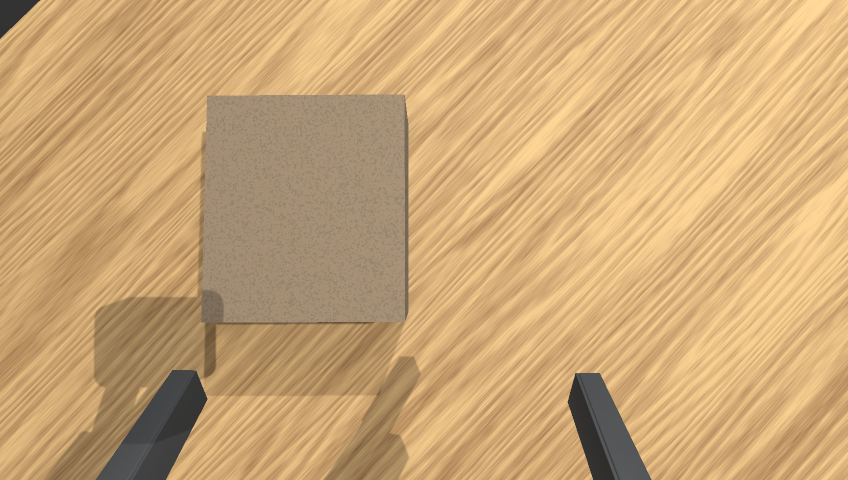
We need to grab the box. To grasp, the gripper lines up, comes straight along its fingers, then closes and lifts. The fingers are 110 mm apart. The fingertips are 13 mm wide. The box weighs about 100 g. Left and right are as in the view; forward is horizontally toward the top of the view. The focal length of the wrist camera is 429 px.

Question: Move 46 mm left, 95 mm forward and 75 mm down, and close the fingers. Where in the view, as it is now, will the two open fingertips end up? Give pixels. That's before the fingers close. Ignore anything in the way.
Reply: (194, 142) and (419, 143)

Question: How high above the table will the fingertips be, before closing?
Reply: 32 mm

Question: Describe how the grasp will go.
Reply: It's held firmly, and lifts cleanly.

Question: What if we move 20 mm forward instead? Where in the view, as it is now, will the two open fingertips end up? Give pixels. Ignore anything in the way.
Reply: (204, 316) and (569, 318)

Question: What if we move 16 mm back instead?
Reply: (200, 438) and (572, 441)

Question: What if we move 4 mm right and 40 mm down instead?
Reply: (266, 356) and (547, 358)
